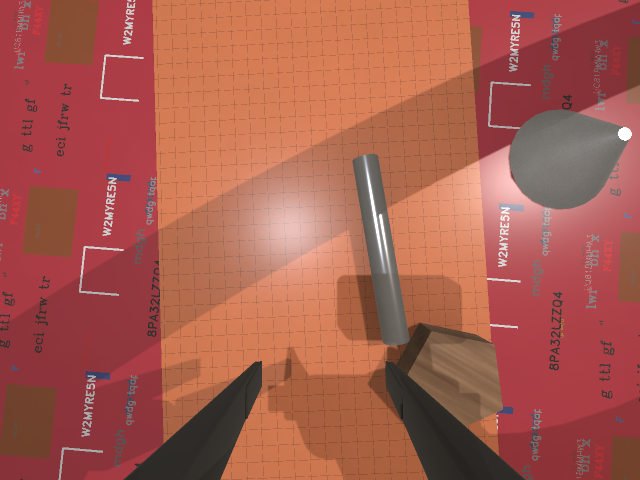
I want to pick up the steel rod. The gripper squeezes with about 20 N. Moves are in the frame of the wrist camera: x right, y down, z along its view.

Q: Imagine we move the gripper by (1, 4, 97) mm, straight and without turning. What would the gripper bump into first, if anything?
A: The table

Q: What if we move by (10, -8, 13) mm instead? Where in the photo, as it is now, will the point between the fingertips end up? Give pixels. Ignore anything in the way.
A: (340, 350)

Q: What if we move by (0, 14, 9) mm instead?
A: (323, 391)

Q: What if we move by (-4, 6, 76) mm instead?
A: (317, 338)

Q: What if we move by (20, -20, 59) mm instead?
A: (350, 311)
